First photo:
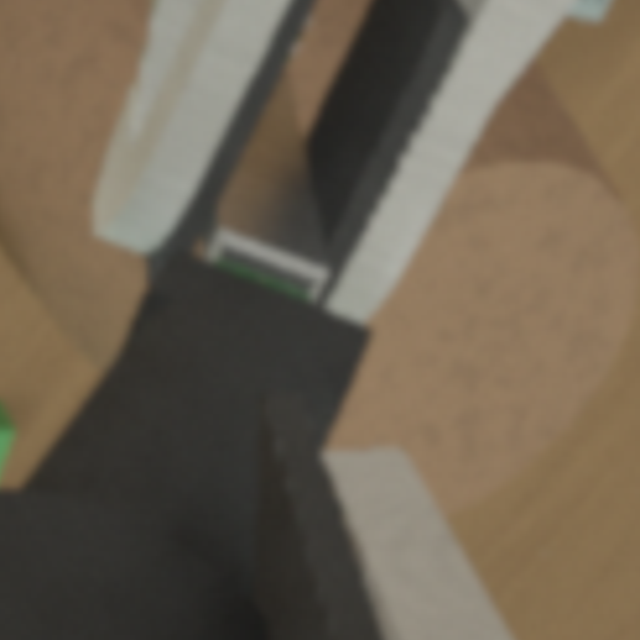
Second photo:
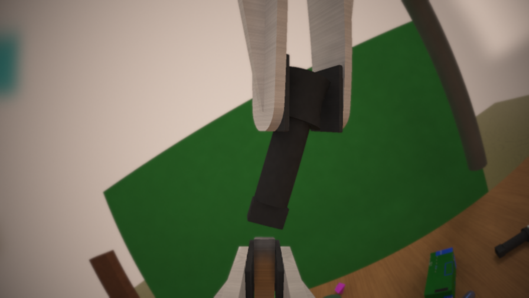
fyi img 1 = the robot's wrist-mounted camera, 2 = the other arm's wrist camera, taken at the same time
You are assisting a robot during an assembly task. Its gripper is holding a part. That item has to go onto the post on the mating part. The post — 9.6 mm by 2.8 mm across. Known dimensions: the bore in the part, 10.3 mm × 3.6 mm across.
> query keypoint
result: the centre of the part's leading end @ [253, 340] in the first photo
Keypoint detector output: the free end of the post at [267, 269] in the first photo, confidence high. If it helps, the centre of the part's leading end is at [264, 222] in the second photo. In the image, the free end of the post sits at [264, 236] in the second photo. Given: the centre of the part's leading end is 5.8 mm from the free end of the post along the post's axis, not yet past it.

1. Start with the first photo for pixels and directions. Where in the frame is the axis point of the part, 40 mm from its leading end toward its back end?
[118, 577]
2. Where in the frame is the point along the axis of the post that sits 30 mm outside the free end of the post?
[294, 474]
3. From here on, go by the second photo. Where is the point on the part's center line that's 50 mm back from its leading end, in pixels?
[294, 118]
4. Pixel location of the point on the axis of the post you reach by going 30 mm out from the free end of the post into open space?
[264, 170]
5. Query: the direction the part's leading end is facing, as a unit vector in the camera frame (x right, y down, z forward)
[-0.28, 0.96, -0.05]
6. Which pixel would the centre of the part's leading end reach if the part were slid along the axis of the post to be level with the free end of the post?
[264, 234]
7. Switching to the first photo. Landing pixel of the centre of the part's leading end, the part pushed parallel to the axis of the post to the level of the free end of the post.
[249, 305]
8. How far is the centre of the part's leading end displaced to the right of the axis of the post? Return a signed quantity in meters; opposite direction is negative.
-0.0017
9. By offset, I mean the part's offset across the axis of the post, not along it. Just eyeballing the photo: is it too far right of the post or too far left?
It's too far left.
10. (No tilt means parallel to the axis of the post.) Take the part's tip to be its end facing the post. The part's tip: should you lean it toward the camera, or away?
toward
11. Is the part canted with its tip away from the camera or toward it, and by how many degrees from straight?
Tip away from the camera, 9°
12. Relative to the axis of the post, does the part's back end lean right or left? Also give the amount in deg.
left, 13°
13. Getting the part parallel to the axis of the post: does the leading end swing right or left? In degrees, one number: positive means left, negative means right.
13
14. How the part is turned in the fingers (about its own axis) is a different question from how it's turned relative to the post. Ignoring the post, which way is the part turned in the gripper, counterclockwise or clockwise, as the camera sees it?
It's turned clockwise in the gripper.
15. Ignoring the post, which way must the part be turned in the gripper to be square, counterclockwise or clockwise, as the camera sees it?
It must be turned counterclockwise in the gripper.
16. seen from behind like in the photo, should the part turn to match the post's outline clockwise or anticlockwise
clockwise
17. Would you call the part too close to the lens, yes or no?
No
